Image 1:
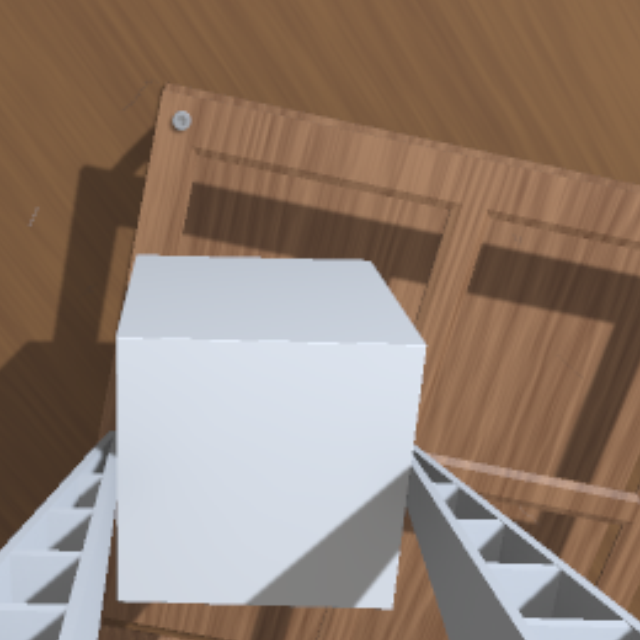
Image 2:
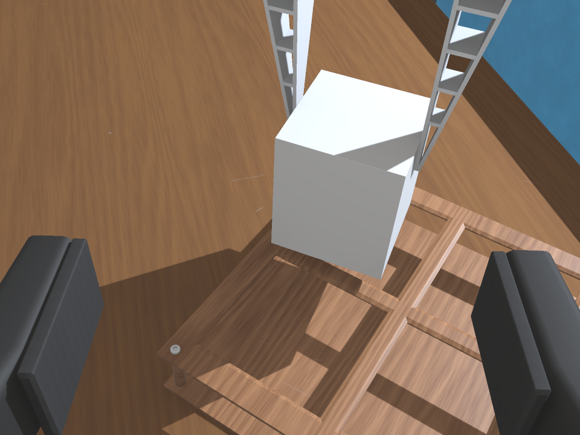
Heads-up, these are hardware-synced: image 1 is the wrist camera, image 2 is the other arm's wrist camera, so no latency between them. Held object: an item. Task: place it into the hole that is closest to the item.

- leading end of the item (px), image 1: (247, 368)
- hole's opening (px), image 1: (293, 308)
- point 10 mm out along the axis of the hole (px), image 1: (297, 320)
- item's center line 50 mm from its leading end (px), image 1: (258, 451)
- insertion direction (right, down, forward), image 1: [0.02, -0.41, 0.91]
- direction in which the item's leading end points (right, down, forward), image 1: [0.02, -0.42, 0.91]
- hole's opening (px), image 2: (369, 229)
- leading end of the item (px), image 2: (343, 222)
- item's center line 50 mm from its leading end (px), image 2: (355, 143)
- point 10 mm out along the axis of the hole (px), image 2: (372, 215)
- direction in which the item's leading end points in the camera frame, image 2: [-0.04, 0.69, 0.73]
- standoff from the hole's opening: 11.7 mm
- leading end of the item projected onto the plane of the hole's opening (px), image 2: (340, 238)
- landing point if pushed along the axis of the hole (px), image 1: (245, 353)
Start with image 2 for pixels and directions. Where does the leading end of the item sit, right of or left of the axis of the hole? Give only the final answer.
left
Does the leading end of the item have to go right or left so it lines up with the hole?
right
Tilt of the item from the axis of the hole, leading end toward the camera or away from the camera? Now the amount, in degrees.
0 degrees
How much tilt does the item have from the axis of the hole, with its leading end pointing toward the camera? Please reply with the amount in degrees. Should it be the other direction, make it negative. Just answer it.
0
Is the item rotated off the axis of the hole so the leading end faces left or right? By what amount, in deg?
0 degrees
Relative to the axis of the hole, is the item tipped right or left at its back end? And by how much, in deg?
0 degrees
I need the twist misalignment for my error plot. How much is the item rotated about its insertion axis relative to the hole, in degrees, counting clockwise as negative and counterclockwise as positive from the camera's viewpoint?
10°
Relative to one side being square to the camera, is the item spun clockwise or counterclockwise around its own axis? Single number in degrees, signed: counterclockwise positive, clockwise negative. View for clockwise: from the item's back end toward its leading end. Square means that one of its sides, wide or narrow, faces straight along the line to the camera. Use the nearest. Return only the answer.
-12
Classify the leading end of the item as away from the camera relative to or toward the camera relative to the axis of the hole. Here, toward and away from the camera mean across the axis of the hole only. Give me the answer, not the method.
toward
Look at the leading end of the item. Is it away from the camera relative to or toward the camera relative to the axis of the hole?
toward
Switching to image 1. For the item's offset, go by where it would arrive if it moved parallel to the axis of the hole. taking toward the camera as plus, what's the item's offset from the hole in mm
-8.4 mm
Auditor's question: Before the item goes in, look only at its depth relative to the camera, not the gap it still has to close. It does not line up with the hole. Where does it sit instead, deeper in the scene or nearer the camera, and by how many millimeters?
Deeper in the scene, 8.4 mm
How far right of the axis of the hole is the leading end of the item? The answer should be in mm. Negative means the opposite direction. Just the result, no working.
-14.1
